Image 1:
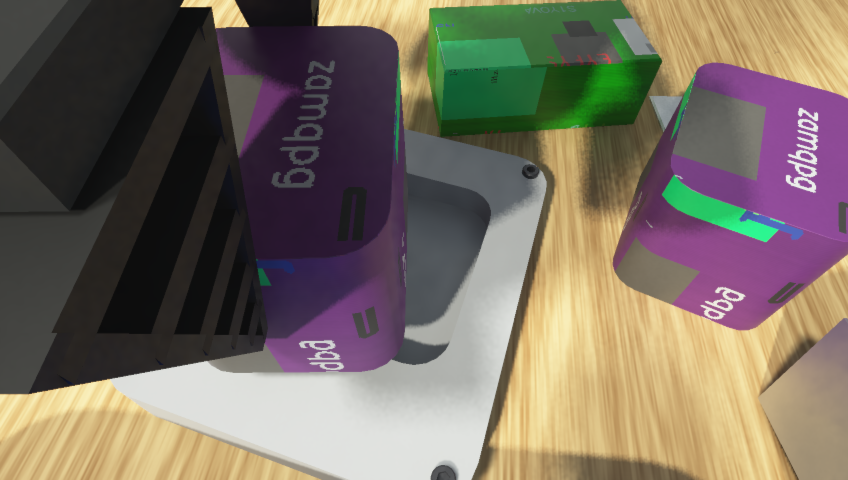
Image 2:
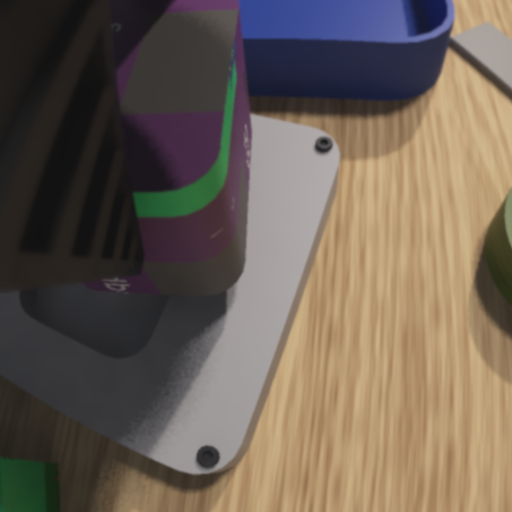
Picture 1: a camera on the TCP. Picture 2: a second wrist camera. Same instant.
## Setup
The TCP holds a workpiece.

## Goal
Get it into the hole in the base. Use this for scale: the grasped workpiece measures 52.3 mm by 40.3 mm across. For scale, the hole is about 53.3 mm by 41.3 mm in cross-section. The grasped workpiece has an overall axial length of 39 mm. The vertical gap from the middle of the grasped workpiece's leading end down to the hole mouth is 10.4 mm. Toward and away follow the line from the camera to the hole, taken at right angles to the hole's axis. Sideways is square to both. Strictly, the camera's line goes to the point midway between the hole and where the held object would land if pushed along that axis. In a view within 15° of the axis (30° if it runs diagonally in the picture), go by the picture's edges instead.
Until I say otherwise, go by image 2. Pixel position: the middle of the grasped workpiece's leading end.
[166, 191]
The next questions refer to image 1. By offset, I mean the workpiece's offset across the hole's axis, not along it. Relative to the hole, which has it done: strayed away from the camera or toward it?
toward
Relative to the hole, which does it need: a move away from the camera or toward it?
away
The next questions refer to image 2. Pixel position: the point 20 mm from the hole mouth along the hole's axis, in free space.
[81, 203]
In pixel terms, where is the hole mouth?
[112, 244]
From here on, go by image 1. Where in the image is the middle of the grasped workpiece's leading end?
[315, 257]
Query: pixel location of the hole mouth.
[392, 251]
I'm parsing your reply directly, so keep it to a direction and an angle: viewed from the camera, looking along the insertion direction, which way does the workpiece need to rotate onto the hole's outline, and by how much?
clockwise 18.5°
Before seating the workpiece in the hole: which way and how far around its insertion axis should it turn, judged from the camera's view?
clockwise 18.5°
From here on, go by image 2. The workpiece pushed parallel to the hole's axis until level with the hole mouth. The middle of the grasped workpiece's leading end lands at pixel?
[176, 213]
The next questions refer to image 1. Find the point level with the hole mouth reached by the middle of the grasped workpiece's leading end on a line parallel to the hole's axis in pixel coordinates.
[322, 282]
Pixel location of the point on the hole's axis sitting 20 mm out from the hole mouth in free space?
[389, 198]
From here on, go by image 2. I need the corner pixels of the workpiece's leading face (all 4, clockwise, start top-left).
[113, 114], [253, 110], [244, 296], [67, 288]
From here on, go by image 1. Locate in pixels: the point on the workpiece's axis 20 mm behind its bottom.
[294, 198]
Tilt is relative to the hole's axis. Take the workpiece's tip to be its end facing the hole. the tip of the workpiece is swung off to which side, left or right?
right
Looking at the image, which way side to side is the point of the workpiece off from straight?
Right
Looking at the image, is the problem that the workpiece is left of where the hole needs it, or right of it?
It's left of it.
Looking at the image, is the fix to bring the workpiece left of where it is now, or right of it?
The fix is to bring it right.
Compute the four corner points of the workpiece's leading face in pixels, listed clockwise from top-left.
[249, 171], [408, 170], [403, 371], [191, 373]
